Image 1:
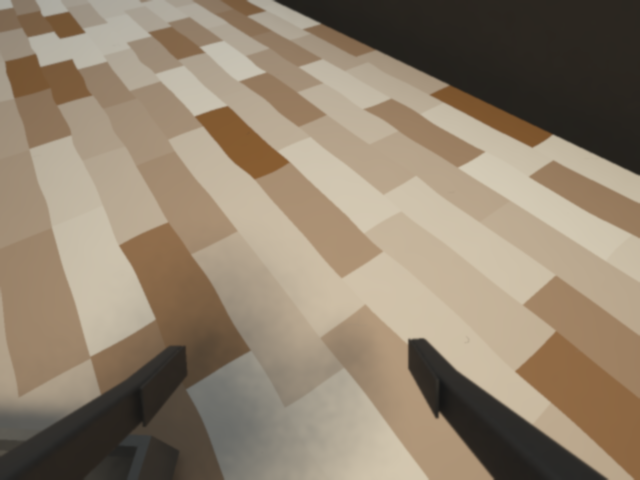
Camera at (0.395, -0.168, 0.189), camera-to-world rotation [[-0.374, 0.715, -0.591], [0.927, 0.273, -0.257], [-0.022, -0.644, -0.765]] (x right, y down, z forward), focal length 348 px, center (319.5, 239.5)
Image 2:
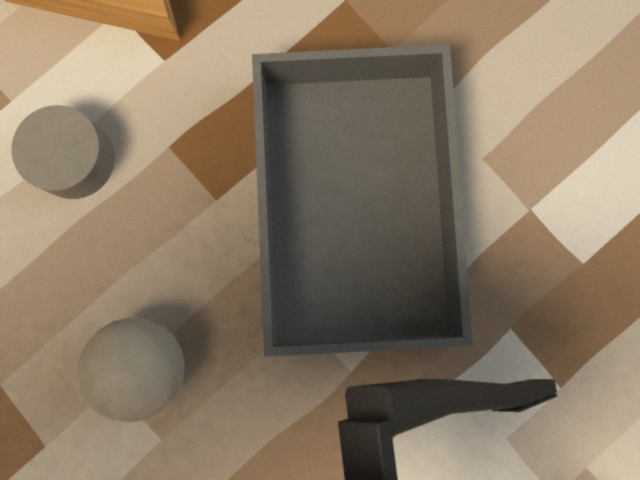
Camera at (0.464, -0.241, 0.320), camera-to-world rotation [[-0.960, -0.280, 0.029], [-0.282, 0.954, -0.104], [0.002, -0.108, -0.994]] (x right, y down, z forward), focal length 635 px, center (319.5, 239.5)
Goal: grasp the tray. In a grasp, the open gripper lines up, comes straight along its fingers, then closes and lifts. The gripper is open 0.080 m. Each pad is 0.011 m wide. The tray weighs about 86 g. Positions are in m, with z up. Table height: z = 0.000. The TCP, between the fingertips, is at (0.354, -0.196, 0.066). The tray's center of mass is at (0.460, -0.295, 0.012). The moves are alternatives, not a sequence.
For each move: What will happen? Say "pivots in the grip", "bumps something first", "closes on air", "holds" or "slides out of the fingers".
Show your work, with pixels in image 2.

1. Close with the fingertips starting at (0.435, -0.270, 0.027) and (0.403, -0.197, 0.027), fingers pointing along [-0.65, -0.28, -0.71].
Open fingertips: (397, 264) and (421, 441)
Their height above the table: 0.027 m
Way in: clear.
The fingers overlap it by 0.015 m from their tips.
Width at the pads: 0.004 m
Once gripped, the pads press on it head-on.
Weight: about 86 g
Center of mass: (356, 204)
The pads can hold that.
Answer: holds

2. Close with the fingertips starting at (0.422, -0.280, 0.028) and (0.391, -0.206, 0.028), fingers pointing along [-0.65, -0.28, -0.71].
Open fingertips: (428, 253) and (453, 429)
Their height above the table: 0.028 m
Way in: clear.
The fingers overlap it by 0.014 m from their tips.
Width at the pads: 0.004 m
Once gripped, the pads press on it head-on.
Weight: about 86 g
Center of mass: (356, 204)
The pads can hold that.
Answer: holds

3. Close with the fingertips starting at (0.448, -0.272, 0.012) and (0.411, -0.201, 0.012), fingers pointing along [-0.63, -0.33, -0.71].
Open fingertips: (367, 256) and (402, 421)
Their height above the table: 0.012 m
Way in: clear.
The fingers overlap it by 0.036 m from their tips.
Width at the pads: 0.007 m
Once gripped, the pads press on it head-on.
Weight: about 86 g
Center of mass: (356, 204)
The pads can hold that.
Answer: holds

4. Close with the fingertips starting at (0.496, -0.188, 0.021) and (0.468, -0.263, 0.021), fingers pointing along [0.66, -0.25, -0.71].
Open fingertips: (219, 399) and (322, 260)
Their height above the table: 0.021 m
Way in: clear.
The fingers overlap it by 0.022 m from their tips.
Width at the pads: 0.017 m
Once gripped, the pads press on it about 25° from head-on.
Weight: about 86 g
Center of mass: (356, 204)
The pads can hold that.
Answer: holds

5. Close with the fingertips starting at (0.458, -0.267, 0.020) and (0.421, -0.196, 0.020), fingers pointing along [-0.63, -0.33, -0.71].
Open fingertips: (345, 259) and (380, 429)
Their height above the table: 0.020 m
Way in: clear.
The fingers overlap it by 0.024 m from their tips.
Width at the pads: 0.007 m
Once gripped, the pads press on it head-on.
Weight: about 86 g
Center of mass: (356, 204)
The pads can hold that.
Answer: holds
